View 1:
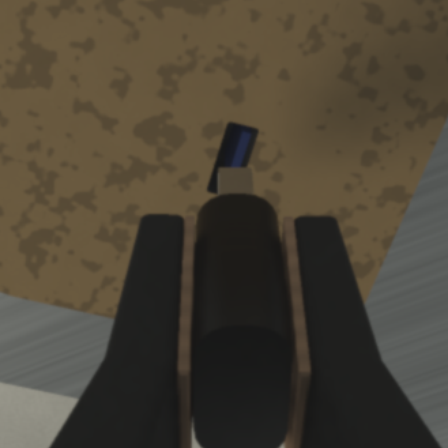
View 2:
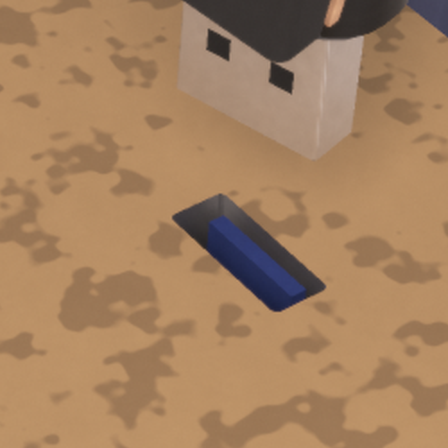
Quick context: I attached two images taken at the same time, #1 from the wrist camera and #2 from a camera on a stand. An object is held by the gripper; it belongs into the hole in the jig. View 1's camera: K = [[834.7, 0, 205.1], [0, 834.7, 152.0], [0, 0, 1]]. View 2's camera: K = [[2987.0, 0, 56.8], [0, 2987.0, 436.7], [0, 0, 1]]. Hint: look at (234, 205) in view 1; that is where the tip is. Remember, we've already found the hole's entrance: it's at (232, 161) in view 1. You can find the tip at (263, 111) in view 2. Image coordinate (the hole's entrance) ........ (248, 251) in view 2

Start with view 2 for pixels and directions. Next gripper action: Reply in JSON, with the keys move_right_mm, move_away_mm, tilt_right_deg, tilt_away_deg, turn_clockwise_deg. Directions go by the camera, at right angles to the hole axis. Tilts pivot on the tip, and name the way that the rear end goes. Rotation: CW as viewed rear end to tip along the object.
{"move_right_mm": 0.0, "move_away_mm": 0.0, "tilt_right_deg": 0, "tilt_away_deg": 0, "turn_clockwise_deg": 15}
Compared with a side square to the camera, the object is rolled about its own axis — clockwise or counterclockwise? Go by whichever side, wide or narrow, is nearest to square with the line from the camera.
clockwise
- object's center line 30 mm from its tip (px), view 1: (239, 351)
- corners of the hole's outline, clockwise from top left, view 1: (227, 120), (259, 129), (236, 199), (205, 191)
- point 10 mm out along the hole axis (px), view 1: (233, 193)
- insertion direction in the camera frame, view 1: [0.01, -0.45, 0.89]
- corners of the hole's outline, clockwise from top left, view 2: (168, 216), (222, 191), (329, 287), (275, 314)
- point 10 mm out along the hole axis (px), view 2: (259, 145)
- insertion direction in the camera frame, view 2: [-0.03, 0.70, 0.72]
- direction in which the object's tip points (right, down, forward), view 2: [-0.03, 0.70, 0.72]
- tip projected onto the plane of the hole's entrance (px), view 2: (248, 252)
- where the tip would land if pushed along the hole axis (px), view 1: (232, 161)
